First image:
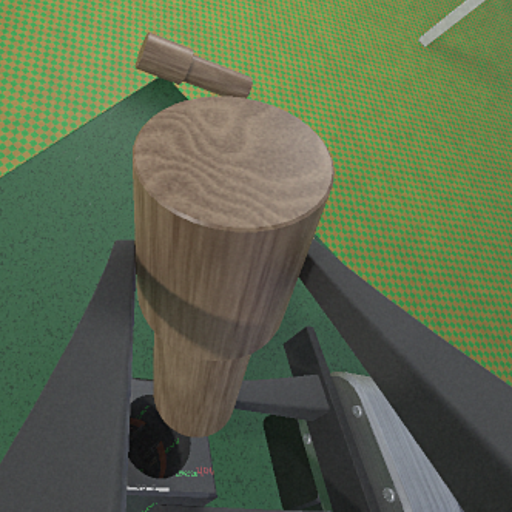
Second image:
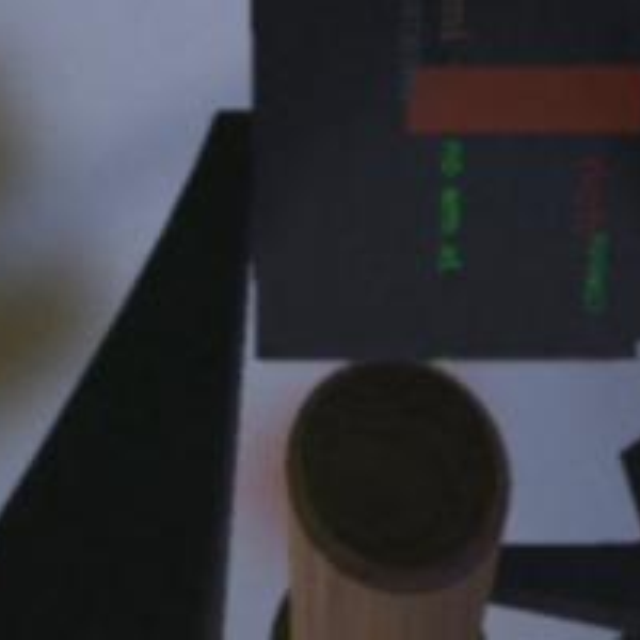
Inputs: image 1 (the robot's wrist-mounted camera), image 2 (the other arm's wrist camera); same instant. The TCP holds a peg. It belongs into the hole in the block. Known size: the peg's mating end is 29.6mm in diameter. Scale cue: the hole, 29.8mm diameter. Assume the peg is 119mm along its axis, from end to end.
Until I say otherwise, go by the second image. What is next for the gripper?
Swing the peg's rear end 2° right and 21° closer to the camera, pivoting on its leading end. Shift the peg 3.5 mm right and 4.0 mm farther from the camera. Then slide it straight in.
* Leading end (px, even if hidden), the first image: (193, 393)
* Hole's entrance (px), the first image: (156, 434)
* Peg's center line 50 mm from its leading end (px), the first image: (203, 326)
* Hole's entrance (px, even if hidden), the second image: (431, 236)
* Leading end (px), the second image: (397, 455)
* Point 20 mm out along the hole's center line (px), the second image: (427, 373)
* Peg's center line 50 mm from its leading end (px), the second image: (383, 614)
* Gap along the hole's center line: 29.6 mm
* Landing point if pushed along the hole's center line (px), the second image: (402, 252)
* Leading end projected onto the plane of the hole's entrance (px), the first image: (163, 423)
